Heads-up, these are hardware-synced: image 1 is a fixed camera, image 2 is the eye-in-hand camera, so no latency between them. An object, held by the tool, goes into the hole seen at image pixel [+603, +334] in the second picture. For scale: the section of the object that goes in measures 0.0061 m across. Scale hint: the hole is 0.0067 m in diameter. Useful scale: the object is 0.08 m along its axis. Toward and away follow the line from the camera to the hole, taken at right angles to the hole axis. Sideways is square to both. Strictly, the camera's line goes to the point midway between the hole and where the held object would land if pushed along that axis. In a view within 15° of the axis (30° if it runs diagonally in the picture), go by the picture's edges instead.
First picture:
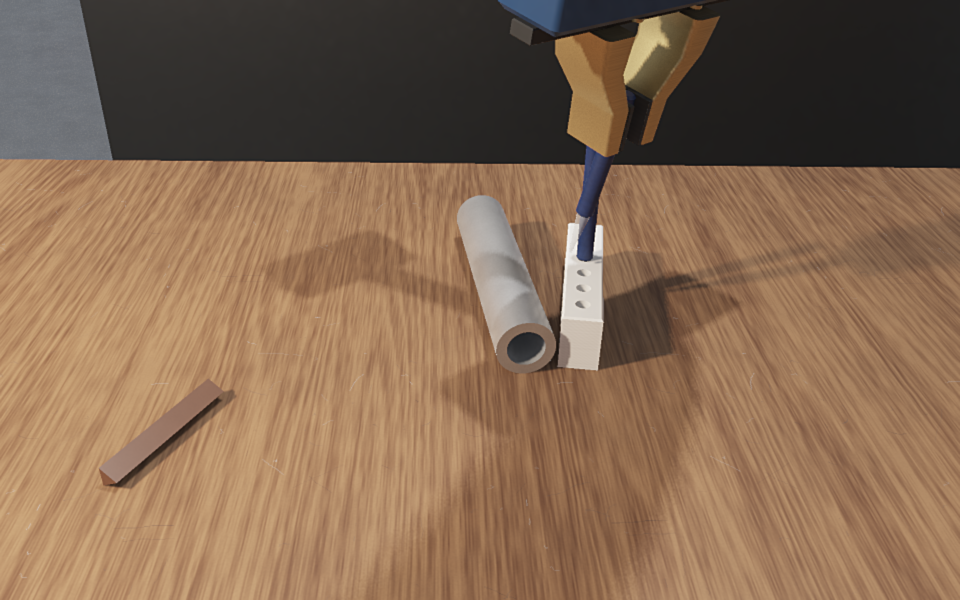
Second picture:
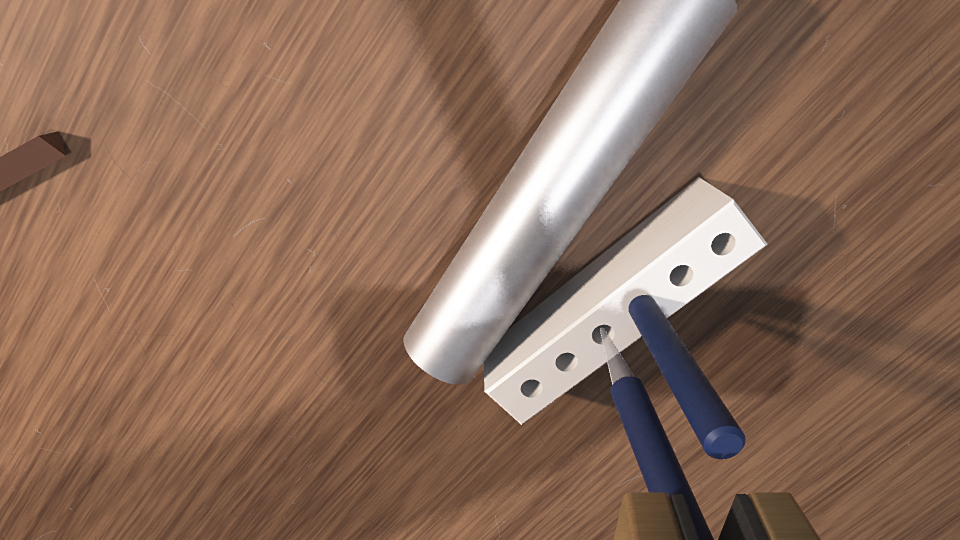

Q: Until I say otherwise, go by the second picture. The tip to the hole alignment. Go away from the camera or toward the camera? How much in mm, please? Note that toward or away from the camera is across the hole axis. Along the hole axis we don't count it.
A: away, 7.5 mm
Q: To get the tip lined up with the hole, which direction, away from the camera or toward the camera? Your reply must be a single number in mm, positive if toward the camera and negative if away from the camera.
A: -7.5
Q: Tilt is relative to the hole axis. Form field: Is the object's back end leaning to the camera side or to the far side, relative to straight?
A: The back end leans 13° to the far side.
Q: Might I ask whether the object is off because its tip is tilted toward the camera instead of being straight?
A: Yes
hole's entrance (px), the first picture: (583, 272)
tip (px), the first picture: (570, 251)
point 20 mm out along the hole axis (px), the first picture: (587, 234)
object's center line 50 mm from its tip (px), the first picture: (604, 156)
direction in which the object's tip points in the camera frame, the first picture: [-0.23, 0.78, 0.59]
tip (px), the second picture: (601, 328)
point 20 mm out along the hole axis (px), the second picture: (619, 372)
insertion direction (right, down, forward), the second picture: [-0.01, -0.39, 0.92]
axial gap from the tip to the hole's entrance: 9.1 mm
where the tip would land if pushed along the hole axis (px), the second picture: (595, 313)
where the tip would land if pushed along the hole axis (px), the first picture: (568, 268)
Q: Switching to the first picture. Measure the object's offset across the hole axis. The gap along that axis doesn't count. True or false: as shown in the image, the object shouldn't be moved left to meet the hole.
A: True
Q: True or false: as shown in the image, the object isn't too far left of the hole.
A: False
